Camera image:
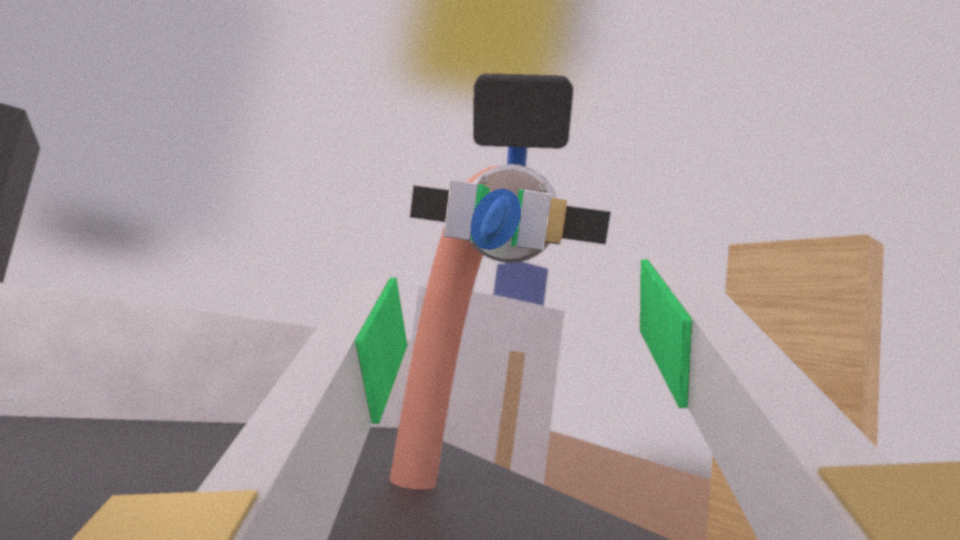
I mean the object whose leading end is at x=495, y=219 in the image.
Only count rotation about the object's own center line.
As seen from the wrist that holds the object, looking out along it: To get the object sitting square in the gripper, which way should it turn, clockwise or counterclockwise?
clockwise
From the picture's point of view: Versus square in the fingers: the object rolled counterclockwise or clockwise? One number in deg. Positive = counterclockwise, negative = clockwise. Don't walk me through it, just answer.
-19
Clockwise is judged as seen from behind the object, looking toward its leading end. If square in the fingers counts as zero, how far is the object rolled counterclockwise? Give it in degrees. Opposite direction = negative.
19
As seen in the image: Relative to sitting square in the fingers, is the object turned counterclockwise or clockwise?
clockwise
